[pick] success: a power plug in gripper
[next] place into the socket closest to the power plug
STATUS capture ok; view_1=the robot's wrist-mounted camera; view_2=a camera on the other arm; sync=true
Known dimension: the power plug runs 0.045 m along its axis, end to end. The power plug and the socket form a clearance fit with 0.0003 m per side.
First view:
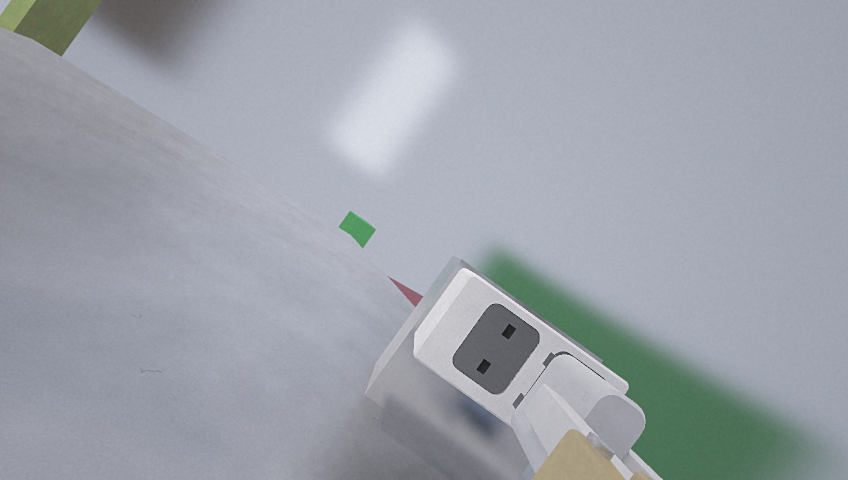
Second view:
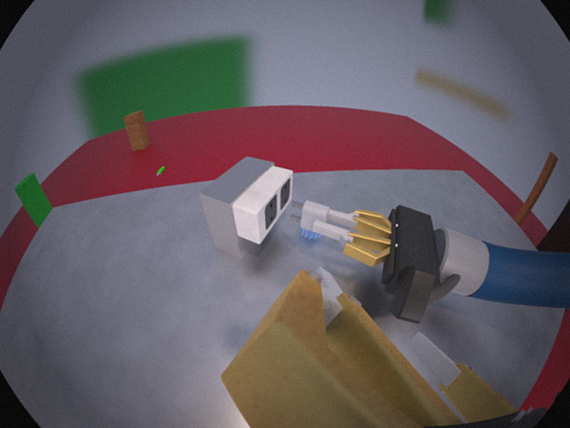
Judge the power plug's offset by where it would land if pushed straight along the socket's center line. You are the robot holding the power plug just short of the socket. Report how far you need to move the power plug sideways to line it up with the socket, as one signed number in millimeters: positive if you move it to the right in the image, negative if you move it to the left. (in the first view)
-11.3 mm

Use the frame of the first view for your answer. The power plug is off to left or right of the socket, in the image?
Right

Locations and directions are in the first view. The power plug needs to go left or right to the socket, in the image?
Left

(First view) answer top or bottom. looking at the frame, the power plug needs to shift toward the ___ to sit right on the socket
top

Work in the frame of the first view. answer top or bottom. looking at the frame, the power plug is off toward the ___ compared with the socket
bottom

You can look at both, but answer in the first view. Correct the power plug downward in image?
No
